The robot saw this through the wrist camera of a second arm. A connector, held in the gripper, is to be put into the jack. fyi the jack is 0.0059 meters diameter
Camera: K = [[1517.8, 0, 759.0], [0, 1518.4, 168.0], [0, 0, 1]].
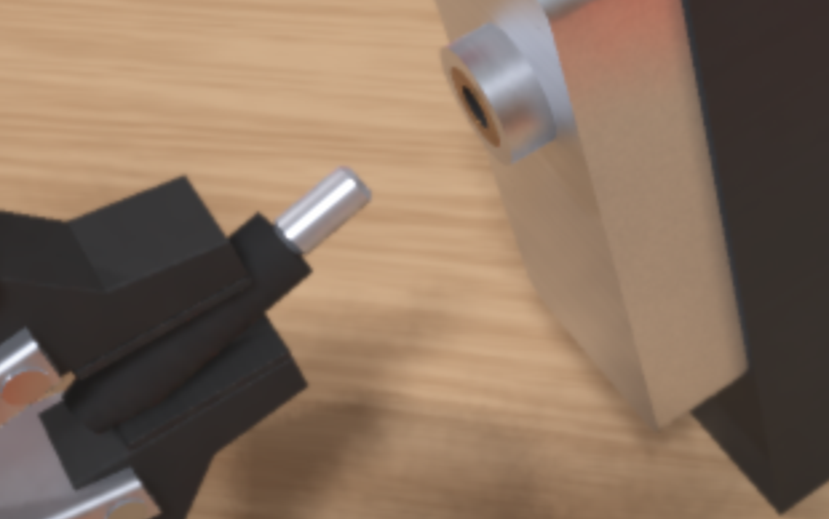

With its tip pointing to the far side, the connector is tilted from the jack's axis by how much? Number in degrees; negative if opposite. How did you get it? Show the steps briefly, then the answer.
If it were straight, the connector would be seen about 83° from end-on
It's seen about 91° from end-on
Its tail end leans 91 - 83 = 8° to the far side, so its tip points to the near side
Answer: -8
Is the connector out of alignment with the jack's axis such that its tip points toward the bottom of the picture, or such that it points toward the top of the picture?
Up
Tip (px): [360, 179]
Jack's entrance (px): [475, 106]
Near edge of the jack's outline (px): [480, 104]
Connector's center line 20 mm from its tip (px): [223, 294]
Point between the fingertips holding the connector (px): [249, 283]
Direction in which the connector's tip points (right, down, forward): [0.73, -0.66, 0.18]
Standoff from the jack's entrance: 15.3 mm
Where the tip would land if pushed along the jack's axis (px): [474, 116]
